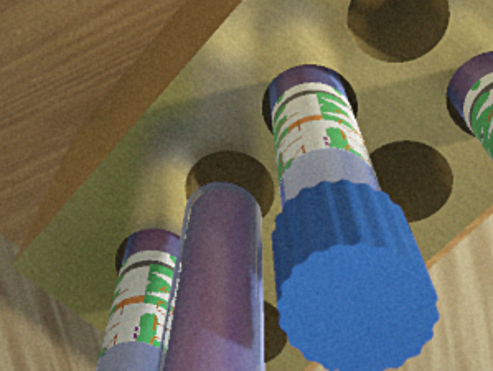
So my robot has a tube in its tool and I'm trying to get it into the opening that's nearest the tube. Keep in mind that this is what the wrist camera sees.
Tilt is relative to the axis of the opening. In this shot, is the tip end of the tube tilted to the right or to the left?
It's tilted to the right.
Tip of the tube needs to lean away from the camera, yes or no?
No
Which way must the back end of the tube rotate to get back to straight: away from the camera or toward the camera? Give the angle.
Away from the camera, 2°
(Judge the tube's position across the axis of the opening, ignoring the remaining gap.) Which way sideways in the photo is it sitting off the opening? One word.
left
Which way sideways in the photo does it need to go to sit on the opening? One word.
right
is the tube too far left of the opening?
yes
